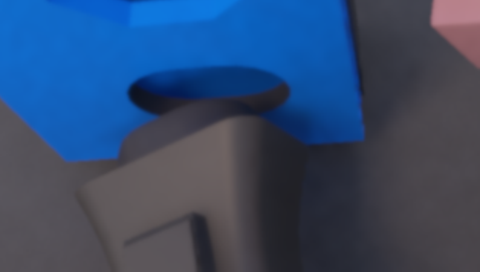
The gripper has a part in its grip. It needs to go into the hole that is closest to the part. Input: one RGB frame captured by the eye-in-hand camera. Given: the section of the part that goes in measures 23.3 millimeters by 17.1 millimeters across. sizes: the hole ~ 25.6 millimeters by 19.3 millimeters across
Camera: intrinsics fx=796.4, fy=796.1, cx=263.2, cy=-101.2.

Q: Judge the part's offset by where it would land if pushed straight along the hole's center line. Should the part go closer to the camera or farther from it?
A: Closer
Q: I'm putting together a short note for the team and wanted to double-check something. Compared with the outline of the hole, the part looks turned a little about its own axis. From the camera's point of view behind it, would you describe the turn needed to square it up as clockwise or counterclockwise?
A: Clockwise
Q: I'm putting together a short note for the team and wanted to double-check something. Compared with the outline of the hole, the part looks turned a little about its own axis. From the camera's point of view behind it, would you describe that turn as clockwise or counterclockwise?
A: Counterclockwise
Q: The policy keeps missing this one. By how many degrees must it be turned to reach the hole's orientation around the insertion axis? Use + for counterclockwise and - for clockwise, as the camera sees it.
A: -20°
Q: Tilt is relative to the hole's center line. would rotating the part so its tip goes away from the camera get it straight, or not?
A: no
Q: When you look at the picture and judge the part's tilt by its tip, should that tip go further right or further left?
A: The tip should go further right.
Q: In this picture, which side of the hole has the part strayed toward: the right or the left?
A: It has strayed toward the left.
